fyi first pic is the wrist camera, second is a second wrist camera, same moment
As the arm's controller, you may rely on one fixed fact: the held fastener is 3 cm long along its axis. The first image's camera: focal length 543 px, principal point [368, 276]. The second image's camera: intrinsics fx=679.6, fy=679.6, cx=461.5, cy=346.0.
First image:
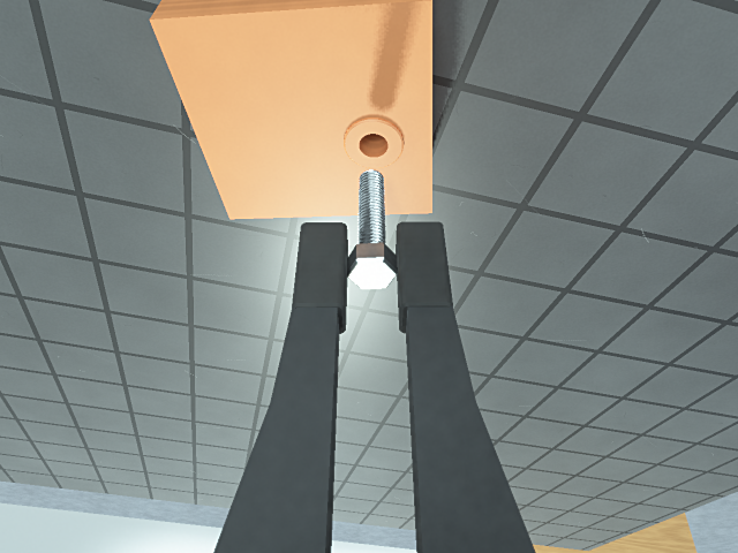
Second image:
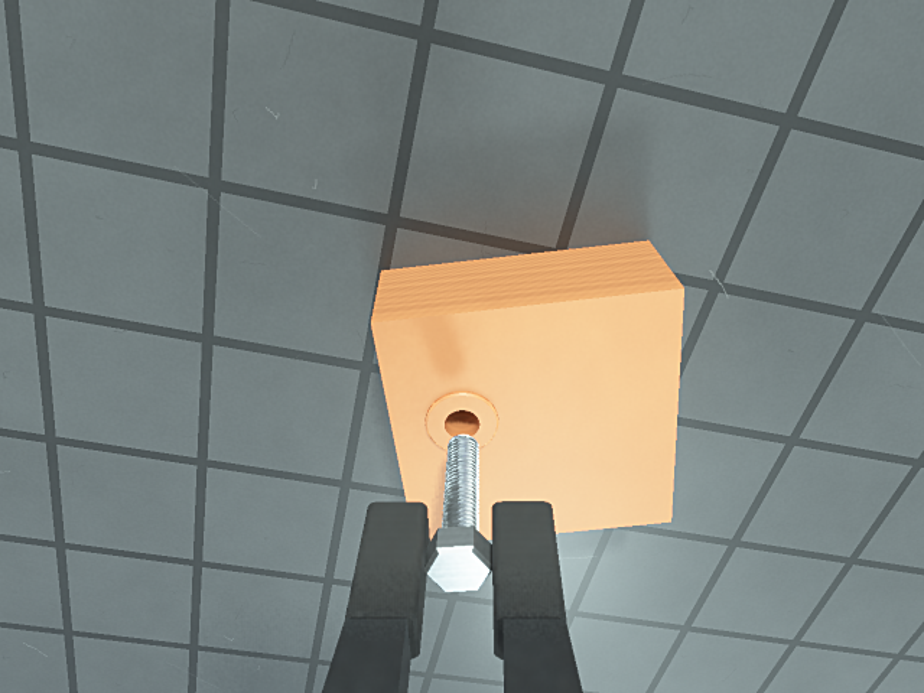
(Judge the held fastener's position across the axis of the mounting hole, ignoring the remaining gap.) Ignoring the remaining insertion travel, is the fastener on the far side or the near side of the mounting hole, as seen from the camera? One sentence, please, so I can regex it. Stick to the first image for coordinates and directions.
It is on the far side.

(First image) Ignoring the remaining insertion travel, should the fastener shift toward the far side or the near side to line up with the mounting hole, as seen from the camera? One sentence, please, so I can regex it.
It should shift toward the near side.

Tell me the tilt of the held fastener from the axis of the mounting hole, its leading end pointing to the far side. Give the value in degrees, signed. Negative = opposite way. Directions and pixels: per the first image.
+1

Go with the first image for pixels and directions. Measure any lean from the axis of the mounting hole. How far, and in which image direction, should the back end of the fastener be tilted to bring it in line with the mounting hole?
3° to the left

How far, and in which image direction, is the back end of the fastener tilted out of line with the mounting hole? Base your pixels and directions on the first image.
3° to the right
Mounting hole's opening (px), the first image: [373, 145]
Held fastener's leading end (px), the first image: [371, 178]
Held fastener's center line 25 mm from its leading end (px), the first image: [372, 258]
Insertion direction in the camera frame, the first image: [0.05, -0.78, 0.63]
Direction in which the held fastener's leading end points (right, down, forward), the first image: [0.00, -0.77, 0.64]
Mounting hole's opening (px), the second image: [462, 424]
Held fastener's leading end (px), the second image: [463, 446]
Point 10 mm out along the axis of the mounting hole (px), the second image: [463, 456]
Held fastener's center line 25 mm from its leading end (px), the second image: [459, 548]
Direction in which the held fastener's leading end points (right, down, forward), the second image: [0.03, -0.50, 0.86]
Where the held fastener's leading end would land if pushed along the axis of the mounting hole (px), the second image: [462, 415]
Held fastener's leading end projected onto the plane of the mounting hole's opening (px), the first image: [373, 152]

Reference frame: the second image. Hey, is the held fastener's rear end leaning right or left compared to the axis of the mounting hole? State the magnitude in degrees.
Left, 3 deg

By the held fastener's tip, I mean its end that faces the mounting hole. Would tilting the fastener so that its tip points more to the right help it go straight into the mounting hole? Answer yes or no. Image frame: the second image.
no
